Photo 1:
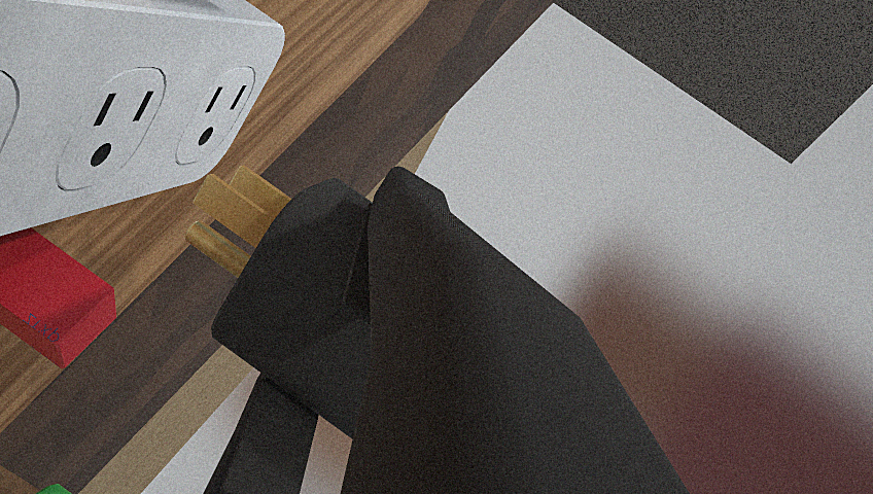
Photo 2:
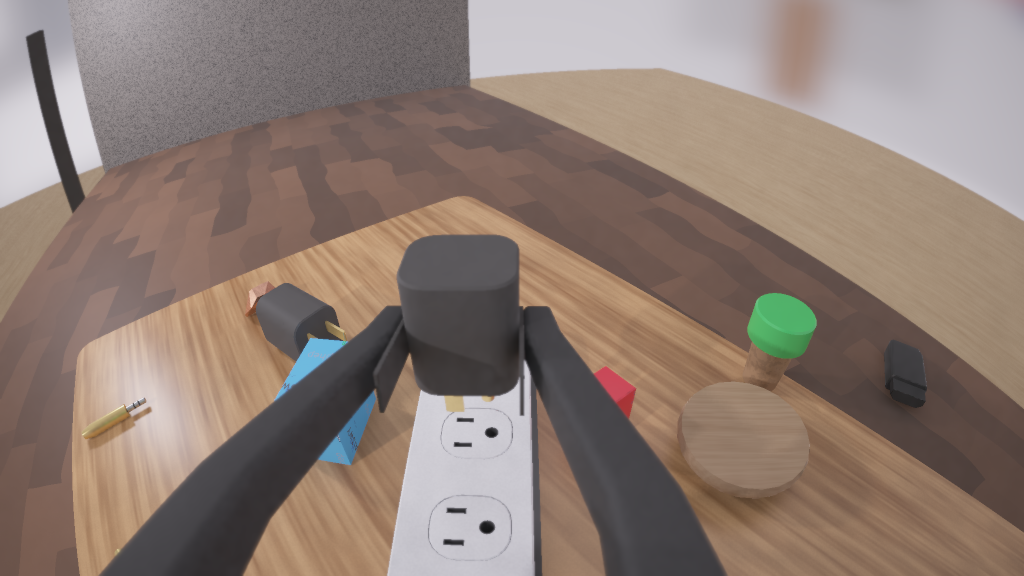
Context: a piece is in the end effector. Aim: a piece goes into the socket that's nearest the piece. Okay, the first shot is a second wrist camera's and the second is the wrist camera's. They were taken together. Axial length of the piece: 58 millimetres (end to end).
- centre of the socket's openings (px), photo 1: (113, 129)
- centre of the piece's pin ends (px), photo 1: (205, 204)
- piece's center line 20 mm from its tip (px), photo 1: (291, 265)
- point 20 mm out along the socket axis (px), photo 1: (195, 188)
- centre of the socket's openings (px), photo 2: (476, 432)
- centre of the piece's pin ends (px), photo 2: (471, 397)
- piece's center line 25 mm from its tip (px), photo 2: (466, 345)
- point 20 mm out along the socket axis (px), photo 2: (473, 398)
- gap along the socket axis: 24 mm
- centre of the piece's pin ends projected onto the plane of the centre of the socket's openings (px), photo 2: (476, 439)
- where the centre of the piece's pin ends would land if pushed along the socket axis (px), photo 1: (102, 130)
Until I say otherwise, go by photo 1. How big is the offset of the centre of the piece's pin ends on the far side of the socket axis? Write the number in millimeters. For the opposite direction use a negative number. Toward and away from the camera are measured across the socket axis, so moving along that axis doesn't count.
-3
